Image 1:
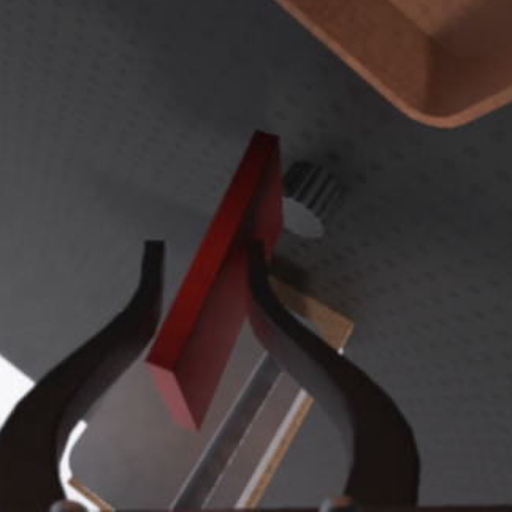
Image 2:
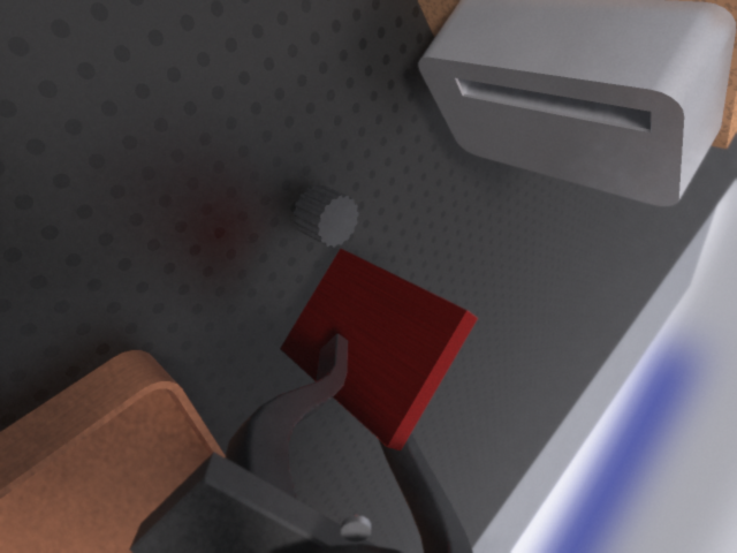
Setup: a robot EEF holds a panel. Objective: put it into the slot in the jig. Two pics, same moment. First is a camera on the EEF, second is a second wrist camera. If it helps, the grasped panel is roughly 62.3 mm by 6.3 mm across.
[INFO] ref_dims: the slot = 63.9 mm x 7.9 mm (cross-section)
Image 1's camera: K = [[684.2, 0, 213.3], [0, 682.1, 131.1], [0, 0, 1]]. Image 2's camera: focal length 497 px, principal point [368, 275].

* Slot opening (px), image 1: [232, 431]
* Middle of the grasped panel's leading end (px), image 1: [234, 315]
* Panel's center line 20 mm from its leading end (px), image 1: [227, 282]
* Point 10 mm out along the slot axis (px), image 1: [231, 424]
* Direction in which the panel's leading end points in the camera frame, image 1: [0.10, 0.62, 0.78]
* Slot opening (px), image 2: [543, 102]
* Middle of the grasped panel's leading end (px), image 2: [400, 278]
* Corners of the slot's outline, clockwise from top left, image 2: [456, 79], [649, 112], [649, 131], [463, 95]
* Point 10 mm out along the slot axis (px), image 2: [526, 128]
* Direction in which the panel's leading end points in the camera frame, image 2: [0.51, -0.86, 0.05]
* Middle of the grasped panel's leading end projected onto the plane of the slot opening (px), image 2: [510, 107]
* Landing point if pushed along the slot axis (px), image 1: [239, 388]

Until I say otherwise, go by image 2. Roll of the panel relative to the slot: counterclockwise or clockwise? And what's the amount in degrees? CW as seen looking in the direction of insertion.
11 deg counterclockwise

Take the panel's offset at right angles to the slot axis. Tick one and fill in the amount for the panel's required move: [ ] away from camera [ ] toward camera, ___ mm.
Toward camera, 12 mm

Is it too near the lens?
No

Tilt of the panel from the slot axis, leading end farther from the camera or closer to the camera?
Closer

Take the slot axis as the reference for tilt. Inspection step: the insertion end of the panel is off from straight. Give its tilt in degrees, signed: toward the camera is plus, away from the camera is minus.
4°

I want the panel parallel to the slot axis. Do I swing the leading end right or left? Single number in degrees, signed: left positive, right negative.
-2

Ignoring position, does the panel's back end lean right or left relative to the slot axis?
Right

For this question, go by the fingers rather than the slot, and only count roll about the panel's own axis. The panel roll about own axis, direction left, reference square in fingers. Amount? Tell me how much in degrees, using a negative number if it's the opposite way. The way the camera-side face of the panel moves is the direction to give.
-24

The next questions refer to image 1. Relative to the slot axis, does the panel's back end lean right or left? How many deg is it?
3 deg left

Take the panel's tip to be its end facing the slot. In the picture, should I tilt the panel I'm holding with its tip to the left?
Yes

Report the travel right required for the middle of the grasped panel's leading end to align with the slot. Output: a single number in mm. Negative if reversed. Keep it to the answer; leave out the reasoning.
-3

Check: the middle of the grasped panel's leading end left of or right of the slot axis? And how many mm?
3 mm right
